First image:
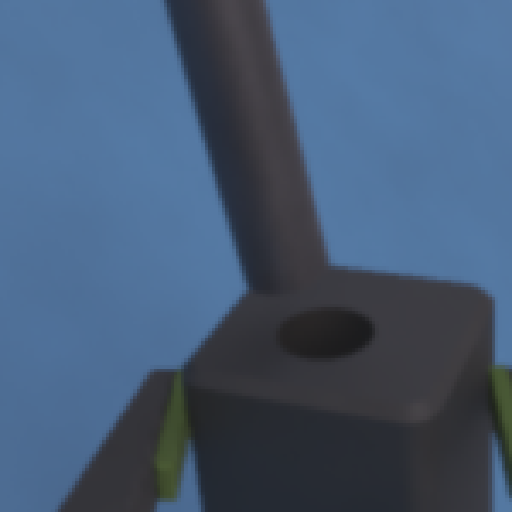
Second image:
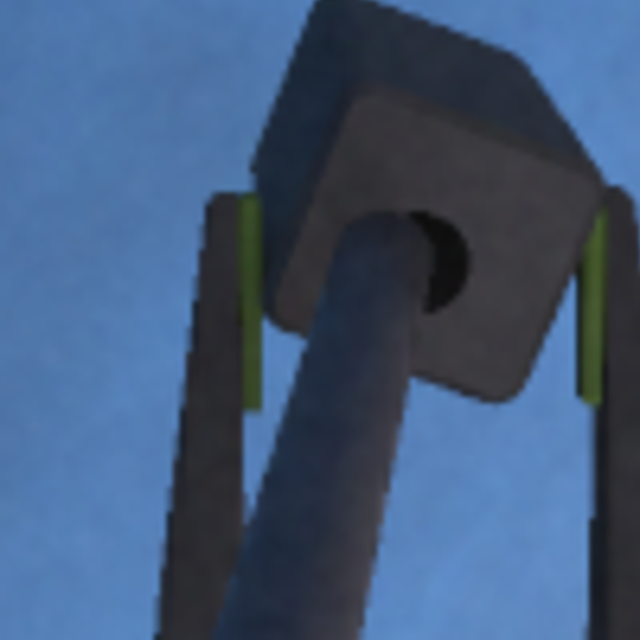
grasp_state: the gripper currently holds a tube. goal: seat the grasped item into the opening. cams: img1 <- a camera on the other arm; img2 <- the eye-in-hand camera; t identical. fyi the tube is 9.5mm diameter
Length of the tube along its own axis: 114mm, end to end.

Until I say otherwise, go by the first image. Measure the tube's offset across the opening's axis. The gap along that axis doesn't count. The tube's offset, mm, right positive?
-4 mm
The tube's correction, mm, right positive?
4 mm
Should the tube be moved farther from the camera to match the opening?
No
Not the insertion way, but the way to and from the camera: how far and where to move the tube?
3 mm closer to the camera
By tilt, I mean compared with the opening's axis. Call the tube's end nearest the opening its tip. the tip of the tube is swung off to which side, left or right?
right
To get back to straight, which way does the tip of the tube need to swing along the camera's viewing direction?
Toward the camera
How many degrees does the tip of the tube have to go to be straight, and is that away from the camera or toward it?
3°, toward the camera
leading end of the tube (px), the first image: (286, 269)
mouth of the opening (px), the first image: (325, 332)
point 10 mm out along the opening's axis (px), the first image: (319, 251)
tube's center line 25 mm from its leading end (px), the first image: (229, 58)
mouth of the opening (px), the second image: (416, 264)
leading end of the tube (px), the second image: (383, 257)
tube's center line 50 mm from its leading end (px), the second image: (331, 465)
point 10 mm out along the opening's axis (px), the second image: (425, 291)
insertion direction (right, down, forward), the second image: [-0.04, -0.39, 0.92]
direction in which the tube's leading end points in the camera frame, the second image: [0.11, -0.44, 0.89]
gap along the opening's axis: 7 mm
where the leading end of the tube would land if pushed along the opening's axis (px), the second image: (379, 240)
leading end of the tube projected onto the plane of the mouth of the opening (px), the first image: (291, 322)
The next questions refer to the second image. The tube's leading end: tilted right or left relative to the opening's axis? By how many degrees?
right, 9°
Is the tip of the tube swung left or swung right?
It's swung right.
